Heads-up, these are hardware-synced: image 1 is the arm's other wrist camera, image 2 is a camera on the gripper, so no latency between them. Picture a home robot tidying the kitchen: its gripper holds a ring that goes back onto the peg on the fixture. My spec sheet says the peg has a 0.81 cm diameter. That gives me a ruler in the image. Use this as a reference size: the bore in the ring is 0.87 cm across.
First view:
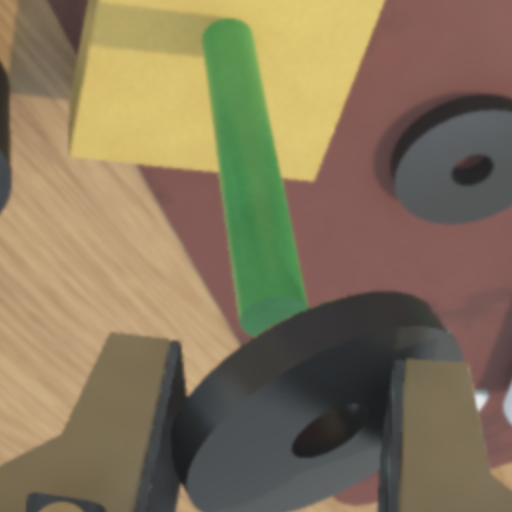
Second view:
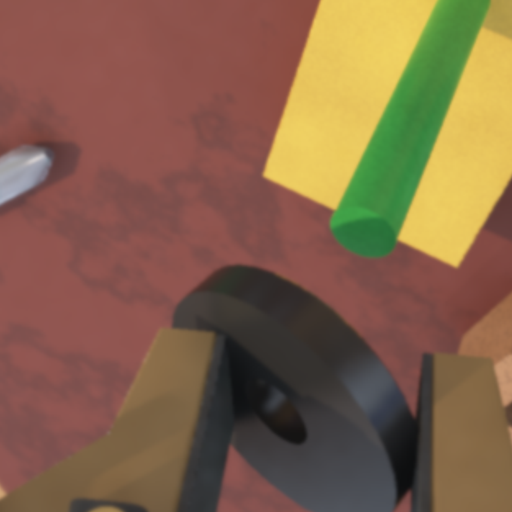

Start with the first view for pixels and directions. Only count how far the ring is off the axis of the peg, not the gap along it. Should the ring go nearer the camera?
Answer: No
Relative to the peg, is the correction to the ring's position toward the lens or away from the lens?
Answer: Away from the lens
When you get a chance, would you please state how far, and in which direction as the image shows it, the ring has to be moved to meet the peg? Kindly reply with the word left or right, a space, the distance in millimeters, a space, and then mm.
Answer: left 2.0 mm
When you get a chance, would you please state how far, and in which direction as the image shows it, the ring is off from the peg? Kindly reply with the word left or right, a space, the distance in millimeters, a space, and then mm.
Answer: right 2.0 mm
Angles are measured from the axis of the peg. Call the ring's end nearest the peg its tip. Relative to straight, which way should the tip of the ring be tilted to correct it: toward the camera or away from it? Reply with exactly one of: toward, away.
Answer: away
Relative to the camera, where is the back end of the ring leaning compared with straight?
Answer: Away from the camera
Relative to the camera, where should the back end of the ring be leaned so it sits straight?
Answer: Toward the camera
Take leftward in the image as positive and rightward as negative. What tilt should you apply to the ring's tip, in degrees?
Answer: -18°
